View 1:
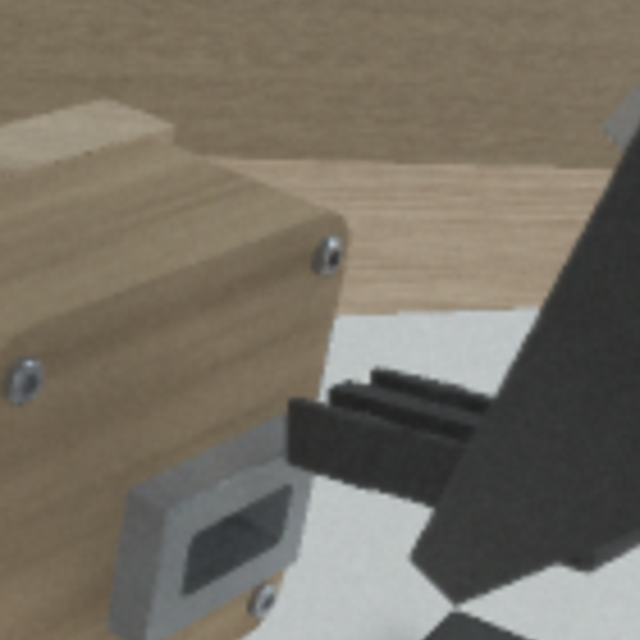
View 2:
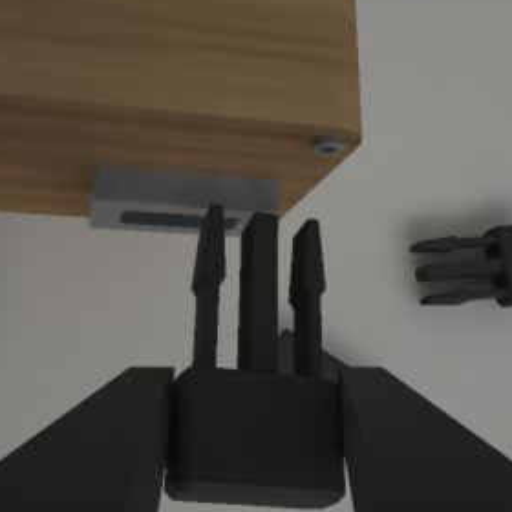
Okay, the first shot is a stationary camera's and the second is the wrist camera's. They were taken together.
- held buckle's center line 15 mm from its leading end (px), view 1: (440, 444)
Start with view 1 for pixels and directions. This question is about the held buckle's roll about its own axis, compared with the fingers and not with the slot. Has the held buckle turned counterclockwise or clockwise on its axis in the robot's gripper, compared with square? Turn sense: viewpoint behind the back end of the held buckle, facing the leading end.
clockwise
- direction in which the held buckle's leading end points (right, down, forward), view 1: [-0.75, -0.26, 0.60]
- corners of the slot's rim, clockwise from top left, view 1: (190, 536), (294, 480), (282, 542), (179, 601)
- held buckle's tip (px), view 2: (259, 222)
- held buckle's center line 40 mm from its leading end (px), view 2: (254, 489)
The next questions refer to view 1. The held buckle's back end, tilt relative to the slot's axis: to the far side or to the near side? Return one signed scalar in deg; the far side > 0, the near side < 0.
-9
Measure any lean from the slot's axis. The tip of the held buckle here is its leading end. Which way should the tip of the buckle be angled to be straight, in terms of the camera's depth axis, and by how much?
Toward the camera, 9°
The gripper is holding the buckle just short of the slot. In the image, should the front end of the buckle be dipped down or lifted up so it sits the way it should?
up
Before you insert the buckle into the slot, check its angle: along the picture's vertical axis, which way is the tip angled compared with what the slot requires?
Down
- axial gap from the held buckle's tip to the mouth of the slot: 3 mm
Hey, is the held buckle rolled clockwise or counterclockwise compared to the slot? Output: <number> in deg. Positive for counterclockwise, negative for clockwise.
-2
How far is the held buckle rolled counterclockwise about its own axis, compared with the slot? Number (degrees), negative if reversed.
-2
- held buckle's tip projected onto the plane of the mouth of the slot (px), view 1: (310, 403)
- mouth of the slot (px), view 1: (238, 539)
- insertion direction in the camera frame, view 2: [0.00, -0.94, 0.35]
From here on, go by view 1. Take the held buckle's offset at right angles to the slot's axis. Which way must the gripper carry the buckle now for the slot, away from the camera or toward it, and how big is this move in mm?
Toward the camera, 1 mm.
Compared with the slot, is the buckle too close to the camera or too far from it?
Too far
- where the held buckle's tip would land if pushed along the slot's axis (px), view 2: (259, 202)
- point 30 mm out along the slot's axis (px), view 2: (173, 400)
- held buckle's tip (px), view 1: (333, 414)
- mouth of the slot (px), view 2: (180, 220)
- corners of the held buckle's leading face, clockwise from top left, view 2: (211, 203), (319, 219), (303, 239), (200, 224)
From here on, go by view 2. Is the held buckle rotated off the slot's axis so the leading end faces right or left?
right
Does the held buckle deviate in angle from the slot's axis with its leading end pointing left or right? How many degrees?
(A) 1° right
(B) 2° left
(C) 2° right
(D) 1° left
C
